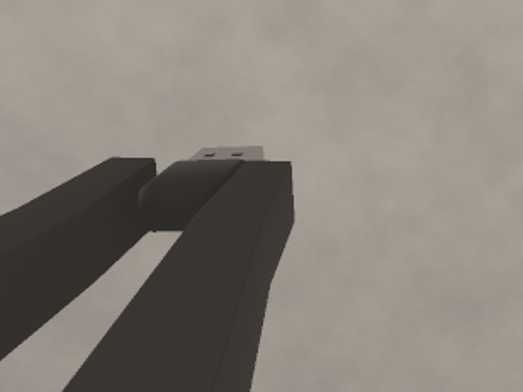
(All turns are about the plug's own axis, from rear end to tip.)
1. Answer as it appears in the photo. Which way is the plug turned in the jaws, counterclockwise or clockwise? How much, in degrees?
counterclockwise, 3°
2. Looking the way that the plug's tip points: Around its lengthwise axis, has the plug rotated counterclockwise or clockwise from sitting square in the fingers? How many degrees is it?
counterclockwise, 3°
